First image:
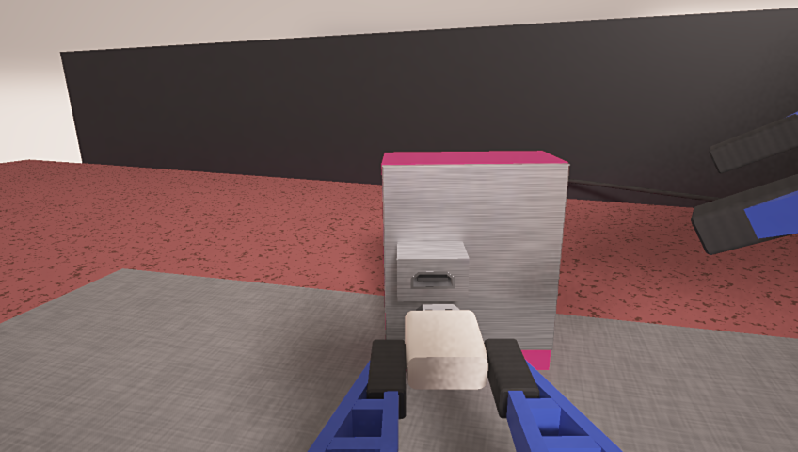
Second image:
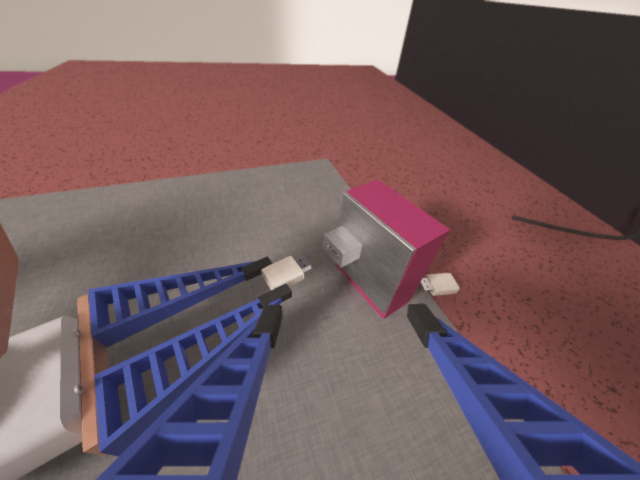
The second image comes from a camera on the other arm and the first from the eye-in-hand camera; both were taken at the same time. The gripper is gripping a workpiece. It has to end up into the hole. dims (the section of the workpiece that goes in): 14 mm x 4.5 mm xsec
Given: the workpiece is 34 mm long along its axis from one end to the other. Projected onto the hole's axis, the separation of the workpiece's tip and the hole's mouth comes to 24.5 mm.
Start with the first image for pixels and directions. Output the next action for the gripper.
It's lined up and straight, so slide it straight in.
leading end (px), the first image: [437, 310]
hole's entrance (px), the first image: [432, 280]
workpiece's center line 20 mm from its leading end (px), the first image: [442, 343]
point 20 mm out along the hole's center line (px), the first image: [436, 304]
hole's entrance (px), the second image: [332, 250]
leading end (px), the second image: [307, 262]
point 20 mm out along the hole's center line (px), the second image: [311, 260]
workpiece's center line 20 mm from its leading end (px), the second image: [284, 273]
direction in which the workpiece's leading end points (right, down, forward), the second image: [0.83, -0.37, 0.43]
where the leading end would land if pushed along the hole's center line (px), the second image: [332, 250]
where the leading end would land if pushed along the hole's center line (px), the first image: [432, 280]
